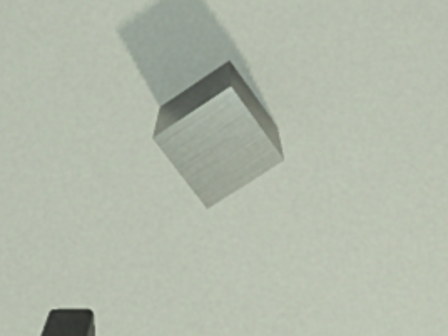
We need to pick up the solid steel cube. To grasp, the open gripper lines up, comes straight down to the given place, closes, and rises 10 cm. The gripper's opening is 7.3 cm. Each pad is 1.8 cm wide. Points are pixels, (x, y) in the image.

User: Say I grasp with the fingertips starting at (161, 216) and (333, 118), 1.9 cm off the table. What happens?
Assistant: It's held firmly, and lifts cleanly.
